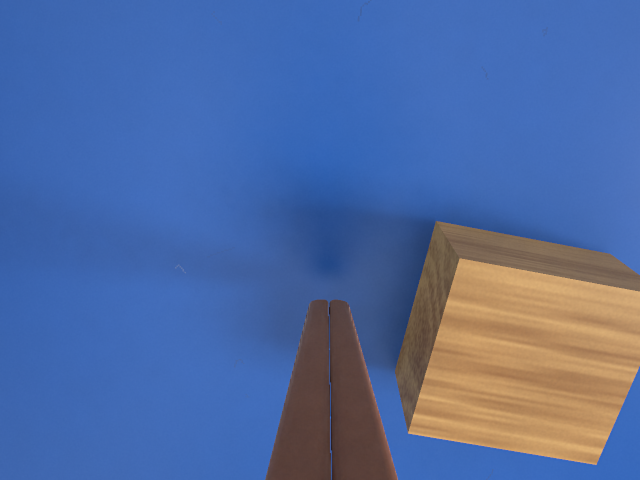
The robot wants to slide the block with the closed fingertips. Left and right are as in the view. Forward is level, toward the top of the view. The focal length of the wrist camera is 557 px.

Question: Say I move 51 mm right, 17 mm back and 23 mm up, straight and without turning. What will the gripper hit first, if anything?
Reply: The block
